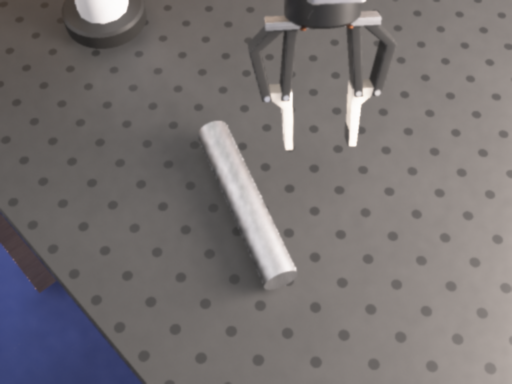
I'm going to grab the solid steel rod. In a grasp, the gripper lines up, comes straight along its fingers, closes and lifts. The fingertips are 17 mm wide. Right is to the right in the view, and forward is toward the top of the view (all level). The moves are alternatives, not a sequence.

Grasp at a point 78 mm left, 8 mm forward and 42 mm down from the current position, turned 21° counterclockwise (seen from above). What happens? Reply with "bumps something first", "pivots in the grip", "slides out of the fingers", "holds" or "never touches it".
slides out of the fingers

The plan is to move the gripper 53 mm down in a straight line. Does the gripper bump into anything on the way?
No.

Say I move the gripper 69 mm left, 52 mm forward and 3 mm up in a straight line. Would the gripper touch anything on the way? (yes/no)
no
